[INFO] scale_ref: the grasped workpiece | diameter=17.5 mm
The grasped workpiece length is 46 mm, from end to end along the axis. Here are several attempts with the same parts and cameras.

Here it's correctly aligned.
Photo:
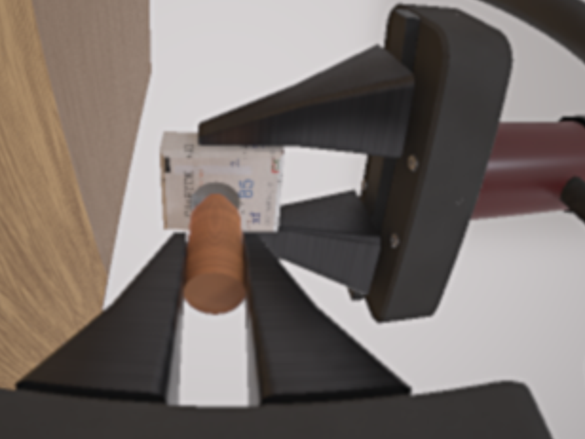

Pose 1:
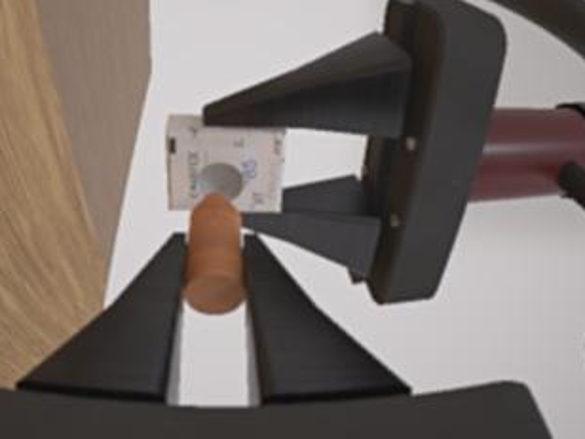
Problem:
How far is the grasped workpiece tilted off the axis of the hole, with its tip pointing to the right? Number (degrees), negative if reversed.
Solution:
-0.4
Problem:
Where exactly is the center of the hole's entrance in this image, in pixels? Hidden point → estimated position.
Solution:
(219, 183)
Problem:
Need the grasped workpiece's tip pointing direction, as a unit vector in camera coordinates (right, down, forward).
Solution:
[-0.01, -0.48, 0.88]

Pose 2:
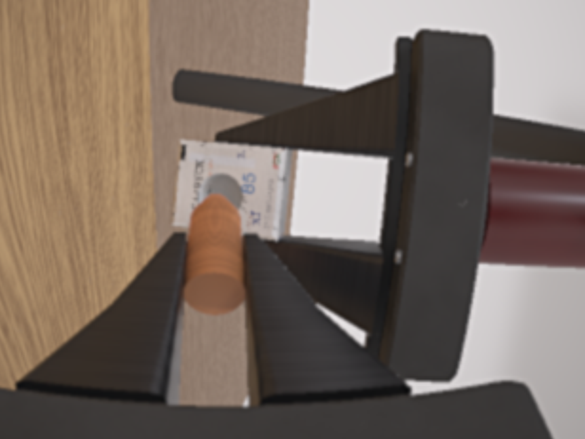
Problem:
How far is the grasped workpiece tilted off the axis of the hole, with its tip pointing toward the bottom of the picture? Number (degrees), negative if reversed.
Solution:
-33.6
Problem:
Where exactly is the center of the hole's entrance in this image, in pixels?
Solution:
(220, 196)
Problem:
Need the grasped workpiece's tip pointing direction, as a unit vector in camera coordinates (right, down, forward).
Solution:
[-0.01, -0.45, 0.89]

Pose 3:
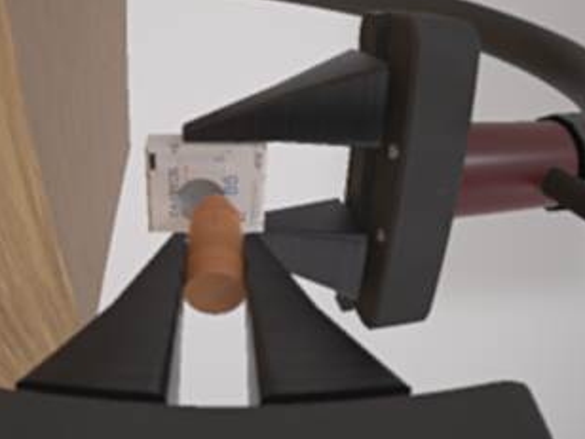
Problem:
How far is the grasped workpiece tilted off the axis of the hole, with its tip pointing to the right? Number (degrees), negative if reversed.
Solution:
3.0
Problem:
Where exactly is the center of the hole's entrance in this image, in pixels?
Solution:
(200, 201)
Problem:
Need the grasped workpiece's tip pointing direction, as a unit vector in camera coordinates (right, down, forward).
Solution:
[-0.01, -0.45, 0.89]

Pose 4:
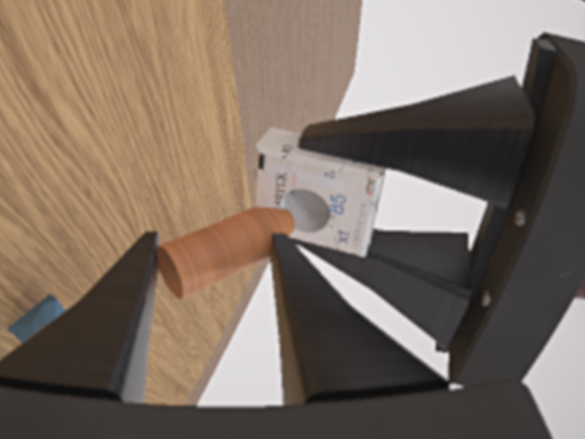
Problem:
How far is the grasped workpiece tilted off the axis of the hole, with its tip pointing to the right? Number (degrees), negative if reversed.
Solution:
29.7
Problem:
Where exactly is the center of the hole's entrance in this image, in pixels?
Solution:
(304, 211)
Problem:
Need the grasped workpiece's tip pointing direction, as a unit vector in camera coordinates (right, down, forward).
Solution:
[0.83, -0.27, 0.48]

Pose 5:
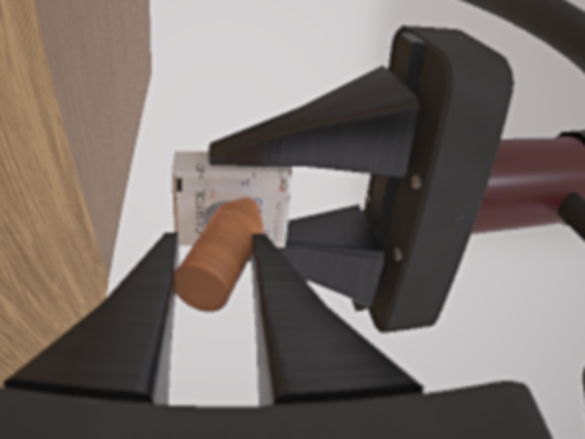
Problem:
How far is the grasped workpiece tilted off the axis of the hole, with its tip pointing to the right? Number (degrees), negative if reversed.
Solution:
20.1
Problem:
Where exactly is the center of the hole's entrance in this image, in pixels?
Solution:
(225, 220)
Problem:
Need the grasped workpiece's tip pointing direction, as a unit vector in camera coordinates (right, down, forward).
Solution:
[0.34, -0.40, 0.85]

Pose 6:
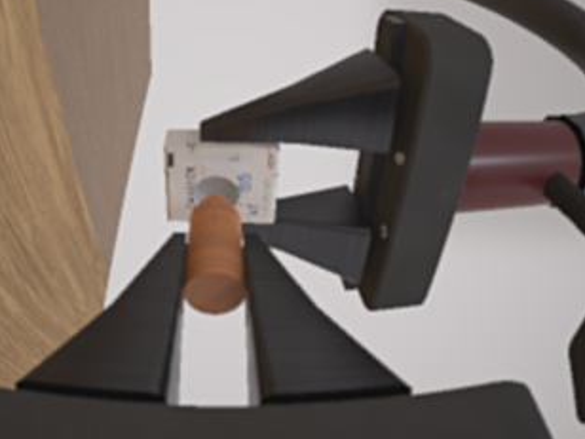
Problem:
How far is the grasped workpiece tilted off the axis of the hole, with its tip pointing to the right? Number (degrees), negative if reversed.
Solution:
-0.3
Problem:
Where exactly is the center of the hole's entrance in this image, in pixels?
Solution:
(216, 195)
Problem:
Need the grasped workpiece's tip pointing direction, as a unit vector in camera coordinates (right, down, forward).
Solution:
[-0.01, -0.45, 0.89]

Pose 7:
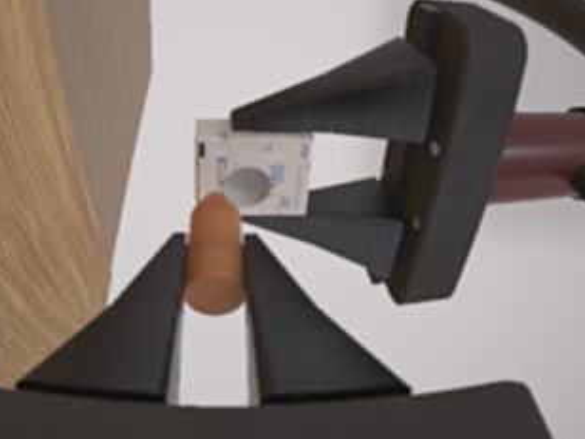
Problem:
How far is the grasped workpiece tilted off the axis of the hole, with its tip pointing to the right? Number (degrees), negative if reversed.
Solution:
0.2
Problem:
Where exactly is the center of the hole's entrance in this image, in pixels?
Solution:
(247, 187)
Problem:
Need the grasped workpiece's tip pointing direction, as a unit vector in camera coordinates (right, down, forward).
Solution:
[-0.01, -0.49, 0.87]
